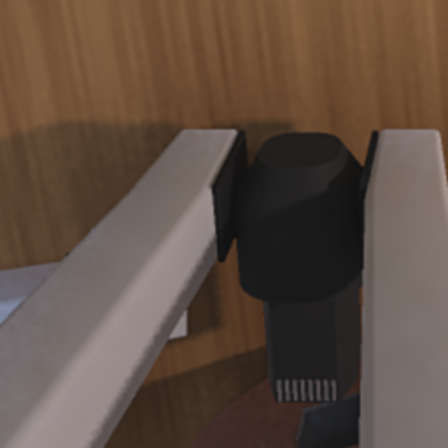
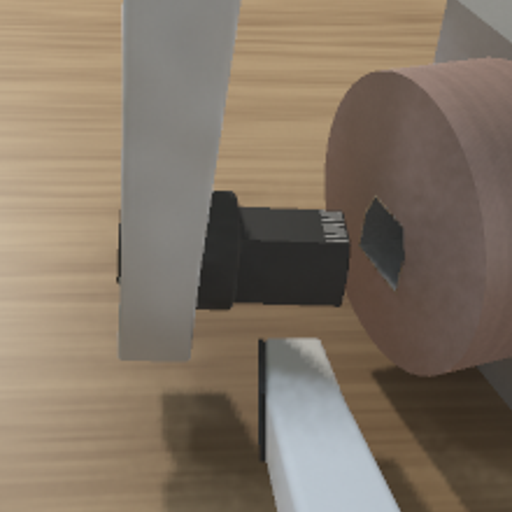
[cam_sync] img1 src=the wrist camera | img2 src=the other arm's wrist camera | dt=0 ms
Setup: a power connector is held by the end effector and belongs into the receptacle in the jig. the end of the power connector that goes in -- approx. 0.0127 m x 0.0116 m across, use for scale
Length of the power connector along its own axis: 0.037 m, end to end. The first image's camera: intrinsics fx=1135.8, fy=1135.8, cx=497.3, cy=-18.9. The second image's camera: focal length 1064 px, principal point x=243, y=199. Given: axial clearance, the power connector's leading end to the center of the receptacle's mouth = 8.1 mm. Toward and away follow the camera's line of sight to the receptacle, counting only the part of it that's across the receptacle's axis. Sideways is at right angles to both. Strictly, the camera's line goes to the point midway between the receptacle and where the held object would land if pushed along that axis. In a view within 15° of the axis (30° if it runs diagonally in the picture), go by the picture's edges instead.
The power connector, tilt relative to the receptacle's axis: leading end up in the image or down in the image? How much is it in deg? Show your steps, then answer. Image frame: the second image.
Leading end at x=341, y=254
30 mm back along its center line: x=160, y=247
If it were straight, that would be at x=170, y=287
The difference has a component of 41.5 px up in the image
At about 6.3 px/mm, that's 41.5 / 6.3 = 6.6 mm
Its tail end leans asin(6.6 / 30) = 13° that way, so its leading end points down in the image
So: Down, 13°
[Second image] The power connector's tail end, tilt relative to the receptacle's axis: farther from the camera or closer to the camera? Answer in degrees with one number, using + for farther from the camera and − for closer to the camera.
14
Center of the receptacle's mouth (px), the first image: x=338, y=423
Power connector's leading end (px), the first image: x=314, y=377
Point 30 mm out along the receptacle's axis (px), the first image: x=260, y=253
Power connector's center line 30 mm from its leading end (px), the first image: x=303, y=193
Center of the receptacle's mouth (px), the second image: x=382, y=240
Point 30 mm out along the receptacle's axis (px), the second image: x=217, y=271
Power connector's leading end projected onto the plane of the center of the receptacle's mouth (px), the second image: x=384, y=246
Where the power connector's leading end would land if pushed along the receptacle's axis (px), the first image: x=334, y=421
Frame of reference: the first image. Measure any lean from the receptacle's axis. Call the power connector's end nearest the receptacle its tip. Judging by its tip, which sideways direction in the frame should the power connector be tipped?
Right
